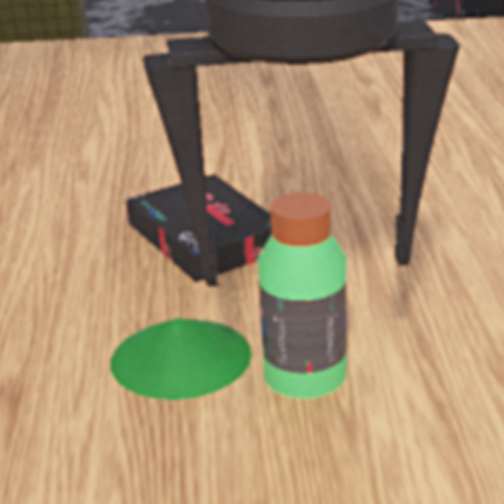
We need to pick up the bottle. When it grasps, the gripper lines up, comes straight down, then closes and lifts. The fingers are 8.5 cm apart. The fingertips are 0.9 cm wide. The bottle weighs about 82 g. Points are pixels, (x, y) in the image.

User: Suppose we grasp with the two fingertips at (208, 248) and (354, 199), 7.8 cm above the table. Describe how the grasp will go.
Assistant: It slips out as the fingers close.
